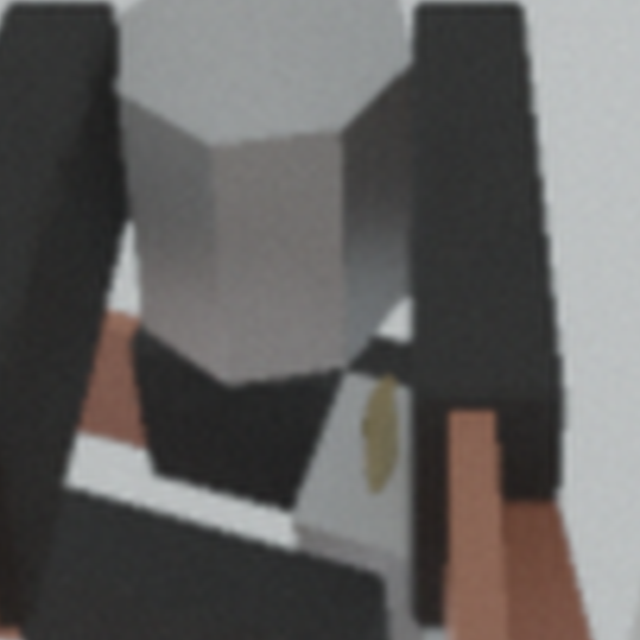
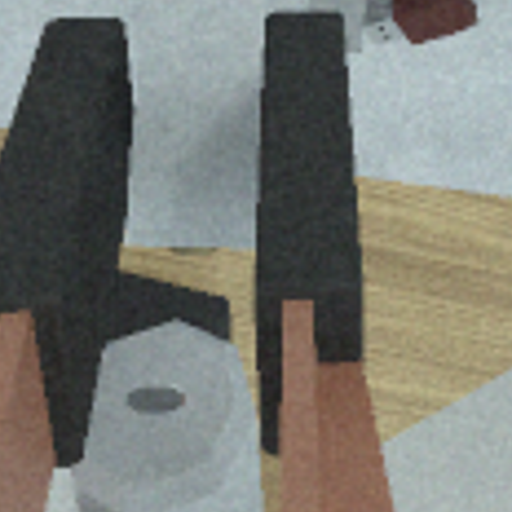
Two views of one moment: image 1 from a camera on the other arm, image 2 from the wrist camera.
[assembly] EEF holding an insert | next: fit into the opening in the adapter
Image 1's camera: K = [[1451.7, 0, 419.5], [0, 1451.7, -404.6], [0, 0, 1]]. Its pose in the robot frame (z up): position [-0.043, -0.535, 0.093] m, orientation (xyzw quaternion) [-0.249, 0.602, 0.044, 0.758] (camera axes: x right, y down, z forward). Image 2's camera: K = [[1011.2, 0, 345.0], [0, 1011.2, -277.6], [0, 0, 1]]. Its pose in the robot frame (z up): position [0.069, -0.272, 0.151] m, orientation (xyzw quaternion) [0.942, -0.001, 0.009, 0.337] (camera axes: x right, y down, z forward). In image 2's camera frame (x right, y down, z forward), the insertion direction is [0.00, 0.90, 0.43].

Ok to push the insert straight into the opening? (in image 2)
Not yet. Swing the insert's tail end 6 degrees left, pivoting on its tip. Twist it 5 degrees clockwise, as seen from its tail end. Move the insert 0.69 cm left and 0.60 cm closer to the camera. Then slide it straight in.
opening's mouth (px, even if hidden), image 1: (279, 287)
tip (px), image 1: (379, 405)
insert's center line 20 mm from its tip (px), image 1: (387, 527)
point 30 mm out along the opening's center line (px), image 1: (290, 518)
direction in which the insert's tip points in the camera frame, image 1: [-0.03, -0.88, -0.47]
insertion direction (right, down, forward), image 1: [0.00, -0.92, -0.38]
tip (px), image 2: (193, 247)
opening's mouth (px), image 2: (154, 398)
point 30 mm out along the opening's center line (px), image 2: (133, 239)
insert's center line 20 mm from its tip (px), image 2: (199, 134)
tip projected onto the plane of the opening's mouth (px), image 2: (202, 341)
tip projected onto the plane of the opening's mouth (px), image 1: (377, 259)
